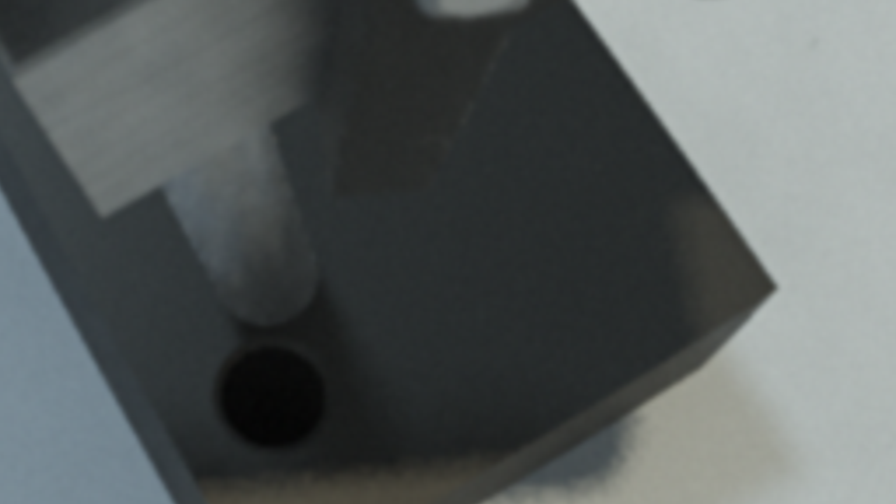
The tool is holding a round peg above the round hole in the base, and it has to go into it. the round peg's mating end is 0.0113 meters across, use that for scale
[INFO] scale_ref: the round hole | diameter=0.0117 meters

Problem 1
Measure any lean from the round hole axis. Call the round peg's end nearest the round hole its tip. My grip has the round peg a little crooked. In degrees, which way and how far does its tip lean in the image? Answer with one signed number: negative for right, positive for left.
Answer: -10°

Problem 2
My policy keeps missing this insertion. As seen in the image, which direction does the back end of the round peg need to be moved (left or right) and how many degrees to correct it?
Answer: Right, 10 degrees

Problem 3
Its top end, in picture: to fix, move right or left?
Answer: right

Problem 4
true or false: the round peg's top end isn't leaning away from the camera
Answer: true

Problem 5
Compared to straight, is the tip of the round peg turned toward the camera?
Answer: No

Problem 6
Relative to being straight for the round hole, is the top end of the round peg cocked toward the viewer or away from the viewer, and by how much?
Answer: Toward the viewer, 3°

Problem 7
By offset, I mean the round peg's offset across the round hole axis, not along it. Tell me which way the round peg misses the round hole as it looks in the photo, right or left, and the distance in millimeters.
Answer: Left, 2.9 millimeters

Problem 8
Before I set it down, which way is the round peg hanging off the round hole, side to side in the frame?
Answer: Left

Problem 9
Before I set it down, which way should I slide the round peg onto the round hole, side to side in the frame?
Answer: Right

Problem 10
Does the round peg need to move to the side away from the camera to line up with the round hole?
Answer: No
